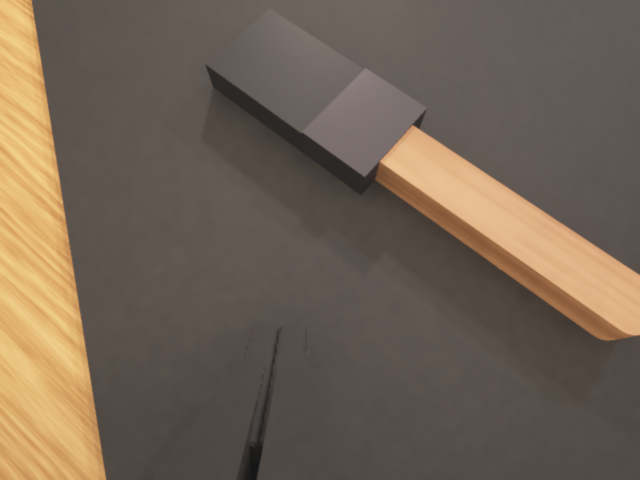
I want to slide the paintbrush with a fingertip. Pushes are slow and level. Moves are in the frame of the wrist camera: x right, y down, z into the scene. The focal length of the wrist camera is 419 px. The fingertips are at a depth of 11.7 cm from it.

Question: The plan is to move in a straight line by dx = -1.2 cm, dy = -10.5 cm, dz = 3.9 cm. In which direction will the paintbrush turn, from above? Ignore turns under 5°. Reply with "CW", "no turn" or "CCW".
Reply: CW

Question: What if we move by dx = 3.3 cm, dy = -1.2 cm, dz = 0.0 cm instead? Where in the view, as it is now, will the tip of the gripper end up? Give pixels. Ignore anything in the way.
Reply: (399, 310)

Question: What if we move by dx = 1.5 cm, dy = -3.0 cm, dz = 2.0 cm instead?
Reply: (332, 244)

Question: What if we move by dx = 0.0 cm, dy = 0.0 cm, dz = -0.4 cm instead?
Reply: (278, 358)

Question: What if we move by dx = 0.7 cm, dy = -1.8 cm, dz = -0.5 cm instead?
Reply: (303, 290)
